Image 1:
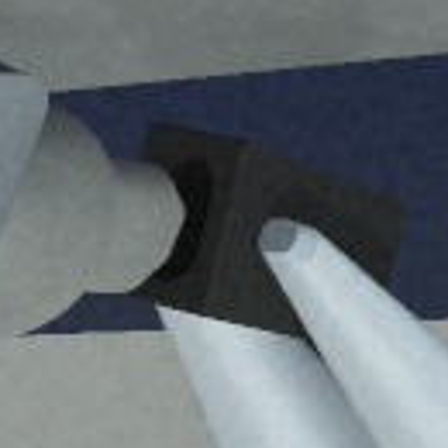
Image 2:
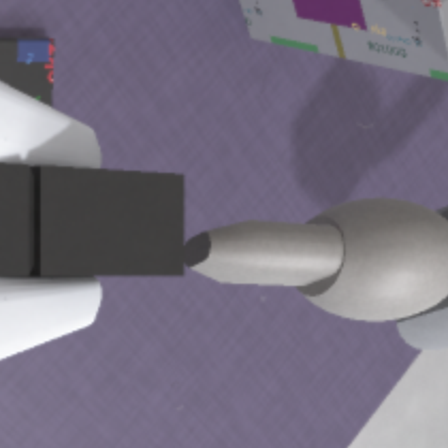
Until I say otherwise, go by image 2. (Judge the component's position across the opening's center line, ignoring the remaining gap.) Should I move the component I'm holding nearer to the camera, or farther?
I should move it farther.
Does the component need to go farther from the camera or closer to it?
Farther from the camera, by 2.2 mm.
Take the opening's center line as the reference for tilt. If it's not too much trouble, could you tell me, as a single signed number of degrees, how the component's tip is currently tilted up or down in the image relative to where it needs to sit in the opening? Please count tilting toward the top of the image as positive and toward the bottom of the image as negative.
+2°
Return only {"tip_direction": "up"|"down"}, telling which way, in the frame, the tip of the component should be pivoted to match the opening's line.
{"tip_direction": "down"}
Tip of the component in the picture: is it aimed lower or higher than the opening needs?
higher
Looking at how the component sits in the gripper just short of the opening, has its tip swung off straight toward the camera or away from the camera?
Its tip has swung 6° away from the camera.
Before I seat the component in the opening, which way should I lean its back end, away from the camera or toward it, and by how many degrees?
Away from the camera, by 6 degrees.
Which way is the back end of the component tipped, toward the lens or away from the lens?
Toward the lens
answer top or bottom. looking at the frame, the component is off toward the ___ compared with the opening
bottom
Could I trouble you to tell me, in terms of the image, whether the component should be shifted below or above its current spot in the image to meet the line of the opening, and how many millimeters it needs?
Above, 3.0 mm
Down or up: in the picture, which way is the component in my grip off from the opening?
down
